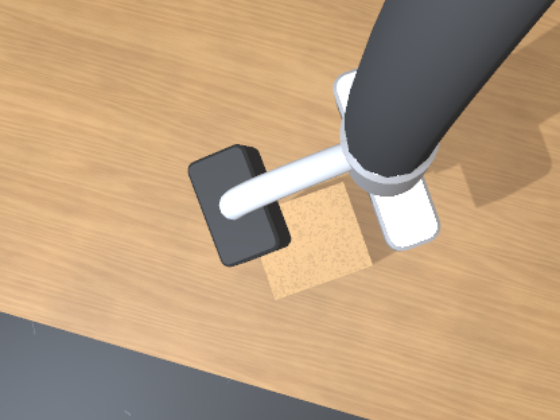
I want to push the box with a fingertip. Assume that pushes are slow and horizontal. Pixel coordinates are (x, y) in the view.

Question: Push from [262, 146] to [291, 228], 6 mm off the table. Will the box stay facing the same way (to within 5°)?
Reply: No

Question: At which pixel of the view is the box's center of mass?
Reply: [312, 241]

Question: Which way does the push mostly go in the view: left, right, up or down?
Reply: down
